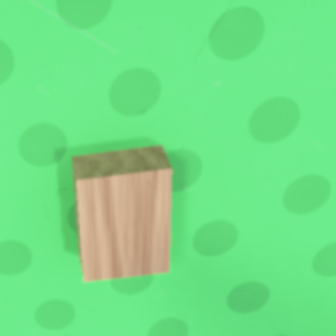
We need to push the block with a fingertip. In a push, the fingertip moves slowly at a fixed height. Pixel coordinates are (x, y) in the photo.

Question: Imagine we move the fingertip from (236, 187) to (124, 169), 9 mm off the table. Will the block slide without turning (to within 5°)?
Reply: No
